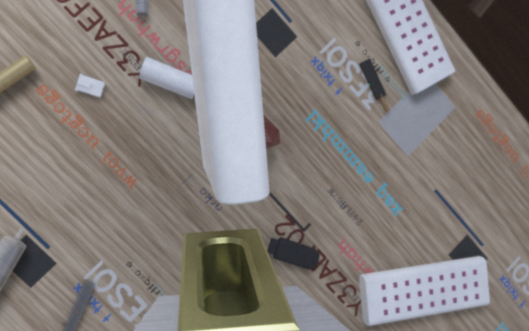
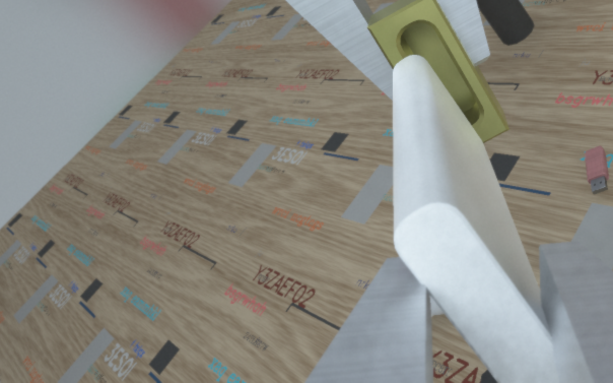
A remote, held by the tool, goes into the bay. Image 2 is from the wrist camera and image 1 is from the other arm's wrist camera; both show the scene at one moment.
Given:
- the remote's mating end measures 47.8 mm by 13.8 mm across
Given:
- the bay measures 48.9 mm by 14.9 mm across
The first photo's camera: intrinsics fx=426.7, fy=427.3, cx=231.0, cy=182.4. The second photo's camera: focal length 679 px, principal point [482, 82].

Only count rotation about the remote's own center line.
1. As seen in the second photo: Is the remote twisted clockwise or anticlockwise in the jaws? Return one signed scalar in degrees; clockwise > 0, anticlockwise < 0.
-29

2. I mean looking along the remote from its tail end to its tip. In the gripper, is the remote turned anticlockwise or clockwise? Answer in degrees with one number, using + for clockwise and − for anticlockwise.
-29
